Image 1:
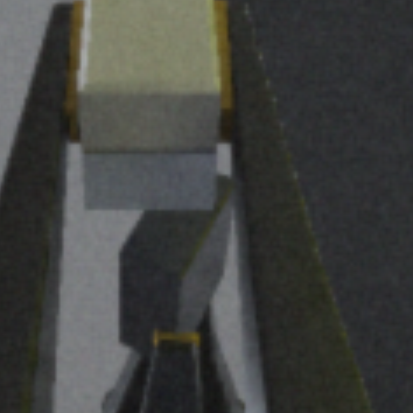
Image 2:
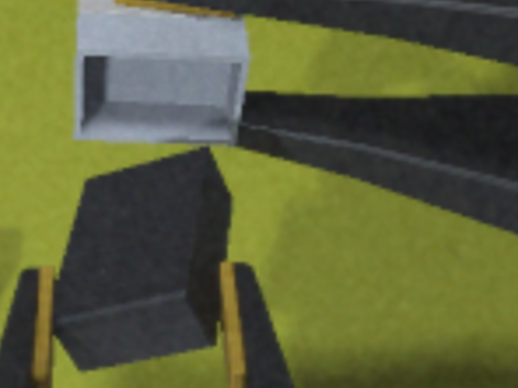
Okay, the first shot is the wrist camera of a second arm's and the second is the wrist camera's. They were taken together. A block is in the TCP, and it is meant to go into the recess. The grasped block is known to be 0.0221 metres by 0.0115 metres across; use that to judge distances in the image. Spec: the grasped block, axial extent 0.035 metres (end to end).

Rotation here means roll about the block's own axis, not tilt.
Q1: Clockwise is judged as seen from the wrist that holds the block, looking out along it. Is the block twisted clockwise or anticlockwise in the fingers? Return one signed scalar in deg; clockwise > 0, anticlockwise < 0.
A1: -22.8
